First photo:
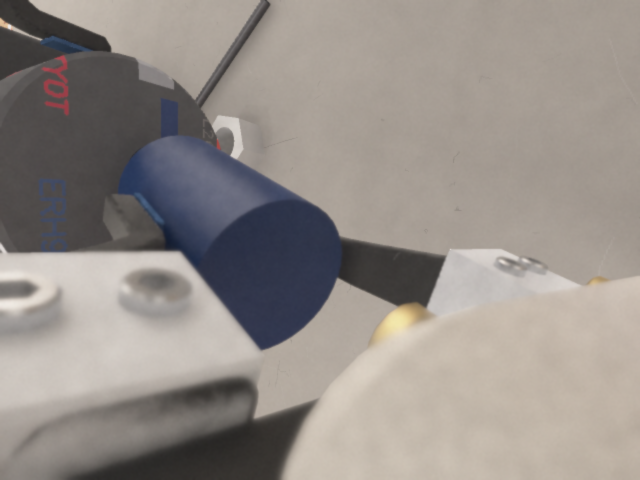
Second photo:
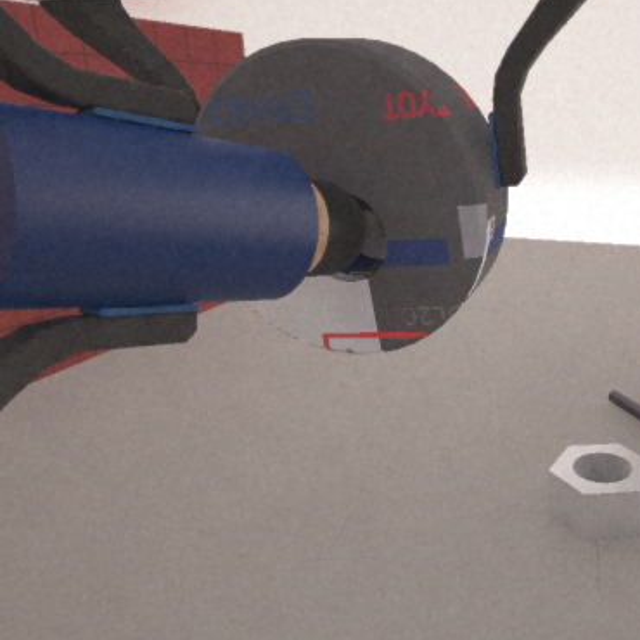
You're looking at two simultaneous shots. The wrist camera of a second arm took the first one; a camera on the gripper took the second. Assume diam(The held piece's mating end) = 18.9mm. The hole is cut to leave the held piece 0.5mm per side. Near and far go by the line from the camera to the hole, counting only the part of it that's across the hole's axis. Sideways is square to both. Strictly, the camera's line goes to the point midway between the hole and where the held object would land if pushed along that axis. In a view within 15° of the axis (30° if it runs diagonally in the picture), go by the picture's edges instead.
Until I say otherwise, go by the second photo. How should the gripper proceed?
Swing the held piece's back end 24° down in the image and 11° toward the camera, pivoting on its tip. Move the held piece 1.9 mm down in the image and 2.5 mm away from the camera. Then push it straight in.
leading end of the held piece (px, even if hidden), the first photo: (159, 173)
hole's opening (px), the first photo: (158, 180)
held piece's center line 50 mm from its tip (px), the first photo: (242, 250)
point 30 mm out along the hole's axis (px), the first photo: (236, 178)
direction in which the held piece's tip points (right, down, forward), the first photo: [-0.59, -0.39, 0.71]
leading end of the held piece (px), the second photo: (338, 229)
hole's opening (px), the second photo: (343, 237)
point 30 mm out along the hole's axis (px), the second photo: (262, 283)
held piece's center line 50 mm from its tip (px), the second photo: (67, 211)
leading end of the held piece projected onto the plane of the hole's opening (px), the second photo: (347, 224)
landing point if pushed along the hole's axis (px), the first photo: (149, 174)
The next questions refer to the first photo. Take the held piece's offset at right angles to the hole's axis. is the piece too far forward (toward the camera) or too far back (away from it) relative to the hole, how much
too far forward, 2.6 mm
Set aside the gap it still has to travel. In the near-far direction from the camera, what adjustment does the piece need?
Move it farther from the camera.
